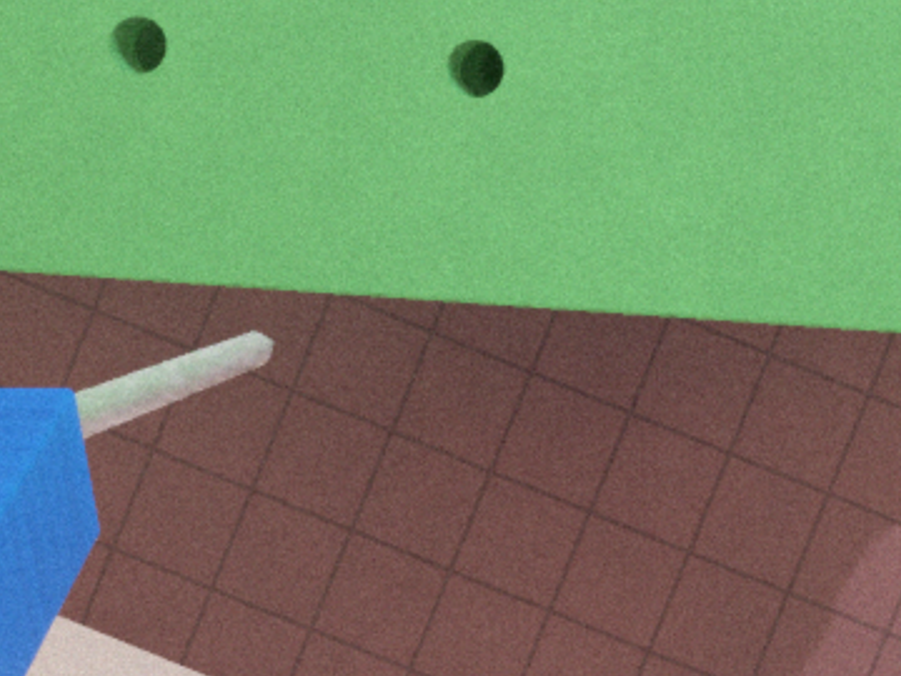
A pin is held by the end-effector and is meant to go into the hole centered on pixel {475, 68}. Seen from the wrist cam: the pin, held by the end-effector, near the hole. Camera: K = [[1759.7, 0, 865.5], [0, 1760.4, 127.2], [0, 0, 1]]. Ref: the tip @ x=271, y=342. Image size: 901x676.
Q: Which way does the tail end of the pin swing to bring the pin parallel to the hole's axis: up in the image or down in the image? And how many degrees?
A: 0 deg
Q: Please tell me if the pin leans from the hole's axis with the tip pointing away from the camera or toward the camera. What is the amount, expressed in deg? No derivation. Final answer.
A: 0 deg
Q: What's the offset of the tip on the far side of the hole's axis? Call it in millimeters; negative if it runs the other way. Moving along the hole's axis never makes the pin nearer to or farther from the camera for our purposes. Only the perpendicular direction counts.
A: 23.8
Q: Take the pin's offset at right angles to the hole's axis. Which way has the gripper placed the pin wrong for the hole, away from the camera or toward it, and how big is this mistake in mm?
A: Away from the camera, 23.8 mm.
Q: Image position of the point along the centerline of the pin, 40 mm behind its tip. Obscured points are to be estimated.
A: x=91, y=411
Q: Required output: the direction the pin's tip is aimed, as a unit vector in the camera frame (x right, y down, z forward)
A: [0.00, -0.01, 1.00]
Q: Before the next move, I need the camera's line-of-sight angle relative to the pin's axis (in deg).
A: 20 deg
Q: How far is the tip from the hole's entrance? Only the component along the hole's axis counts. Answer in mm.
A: Hard to tell when looking along the axis: probably 0 to 13 mm. A look from the side would settle it.
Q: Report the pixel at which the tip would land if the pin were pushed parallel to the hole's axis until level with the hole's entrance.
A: x=279, y=340
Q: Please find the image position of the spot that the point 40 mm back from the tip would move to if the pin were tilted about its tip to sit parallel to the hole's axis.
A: x=91, y=411
